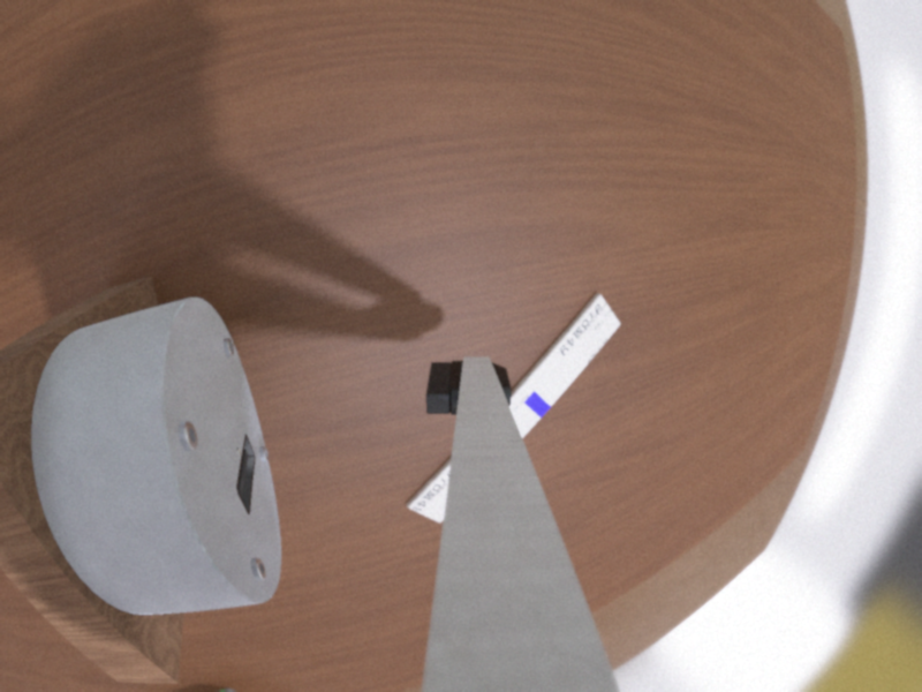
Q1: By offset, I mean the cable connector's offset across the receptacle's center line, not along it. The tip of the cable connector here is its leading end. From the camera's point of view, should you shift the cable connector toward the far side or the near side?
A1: The near side

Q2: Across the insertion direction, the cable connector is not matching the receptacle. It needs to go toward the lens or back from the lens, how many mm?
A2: Toward the lens, 18.9 mm.

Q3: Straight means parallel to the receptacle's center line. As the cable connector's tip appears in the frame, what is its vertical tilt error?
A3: Tip tilted up

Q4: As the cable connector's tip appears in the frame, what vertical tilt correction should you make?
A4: Tip tilted down

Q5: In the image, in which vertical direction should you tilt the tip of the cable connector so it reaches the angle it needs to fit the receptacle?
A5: Down

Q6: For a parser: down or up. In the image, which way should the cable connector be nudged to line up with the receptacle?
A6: down

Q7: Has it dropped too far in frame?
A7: No

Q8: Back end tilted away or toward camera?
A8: toward
